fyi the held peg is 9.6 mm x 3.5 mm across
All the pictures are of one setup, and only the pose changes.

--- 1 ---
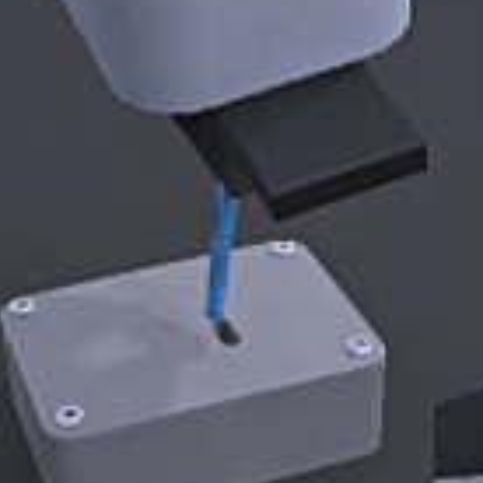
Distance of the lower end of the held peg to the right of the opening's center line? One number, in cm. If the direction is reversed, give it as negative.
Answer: -0.23

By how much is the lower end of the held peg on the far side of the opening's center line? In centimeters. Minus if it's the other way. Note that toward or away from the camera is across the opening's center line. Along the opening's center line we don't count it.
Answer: -0.44

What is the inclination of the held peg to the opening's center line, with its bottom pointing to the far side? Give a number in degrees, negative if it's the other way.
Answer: -20

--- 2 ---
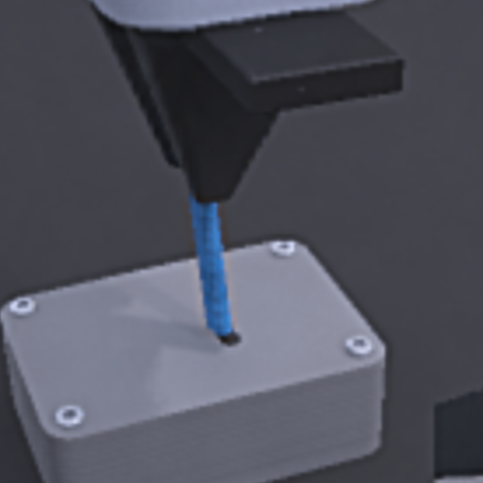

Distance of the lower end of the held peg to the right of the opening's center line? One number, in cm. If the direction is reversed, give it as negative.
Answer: -0.13

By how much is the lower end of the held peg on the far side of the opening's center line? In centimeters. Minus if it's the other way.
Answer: -0.26

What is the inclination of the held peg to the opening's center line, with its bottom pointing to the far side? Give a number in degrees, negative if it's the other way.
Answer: -19

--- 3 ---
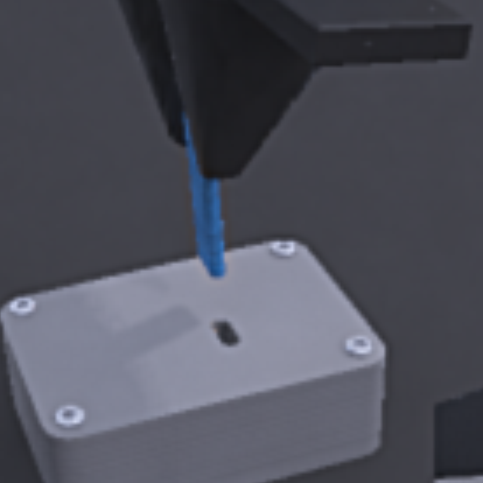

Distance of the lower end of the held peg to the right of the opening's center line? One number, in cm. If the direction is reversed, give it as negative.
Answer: -0.23

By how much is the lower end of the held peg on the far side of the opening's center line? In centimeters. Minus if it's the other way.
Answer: 0.82

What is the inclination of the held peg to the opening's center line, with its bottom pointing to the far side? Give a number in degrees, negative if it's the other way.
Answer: 15

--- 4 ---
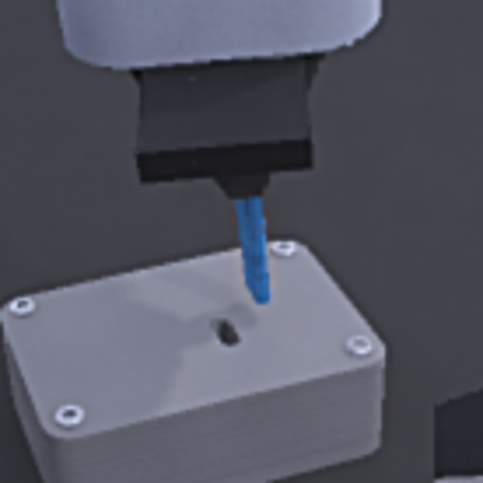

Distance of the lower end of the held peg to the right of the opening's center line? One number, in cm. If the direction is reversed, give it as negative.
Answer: 0.71

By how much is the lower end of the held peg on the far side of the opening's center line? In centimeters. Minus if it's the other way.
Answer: 0.70

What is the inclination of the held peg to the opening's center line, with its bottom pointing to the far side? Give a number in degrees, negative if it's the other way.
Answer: 7

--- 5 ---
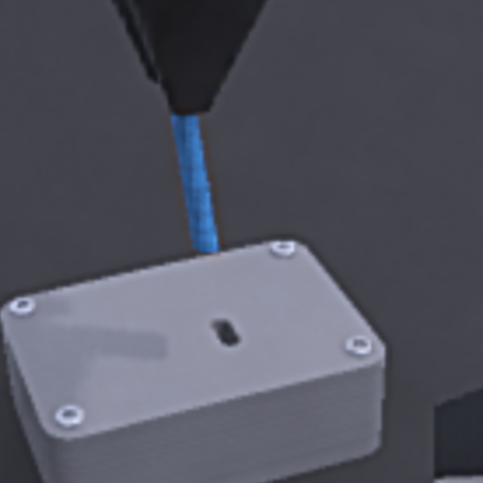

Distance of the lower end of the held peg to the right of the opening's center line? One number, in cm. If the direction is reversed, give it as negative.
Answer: -0.34

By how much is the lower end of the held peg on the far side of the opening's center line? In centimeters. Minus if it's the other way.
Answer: -0.11

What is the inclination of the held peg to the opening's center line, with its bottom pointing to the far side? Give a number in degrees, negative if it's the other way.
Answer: -17

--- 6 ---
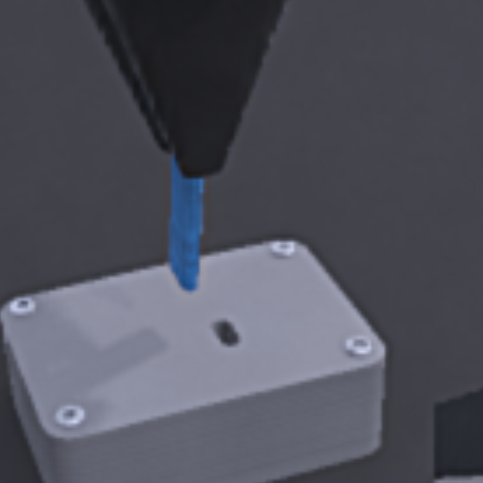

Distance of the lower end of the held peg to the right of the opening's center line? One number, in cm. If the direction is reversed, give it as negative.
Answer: -0.81

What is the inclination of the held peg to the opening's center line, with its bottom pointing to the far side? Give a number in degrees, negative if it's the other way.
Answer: 11

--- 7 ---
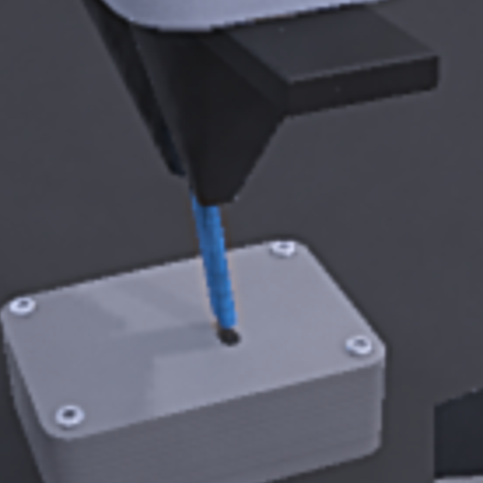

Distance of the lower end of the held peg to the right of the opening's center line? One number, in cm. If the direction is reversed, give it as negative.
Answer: -0.01

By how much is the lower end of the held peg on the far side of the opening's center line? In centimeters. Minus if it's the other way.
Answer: 0.00

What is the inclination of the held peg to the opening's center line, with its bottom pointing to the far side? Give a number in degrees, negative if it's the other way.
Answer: -2

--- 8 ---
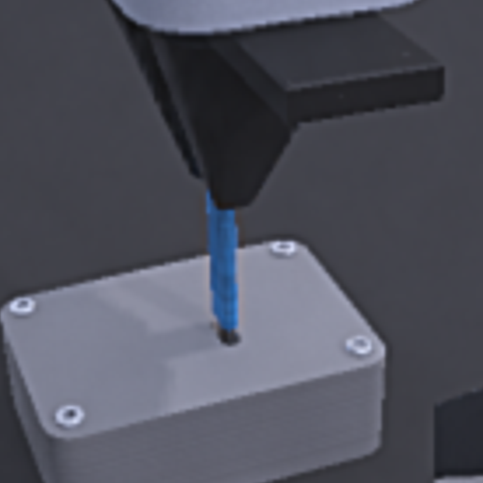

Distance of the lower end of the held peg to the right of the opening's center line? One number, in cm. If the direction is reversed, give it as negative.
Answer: 0.00

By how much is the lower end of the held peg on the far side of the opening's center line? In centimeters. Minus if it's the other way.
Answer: 0.00

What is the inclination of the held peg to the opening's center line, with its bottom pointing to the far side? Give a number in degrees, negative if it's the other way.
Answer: 0
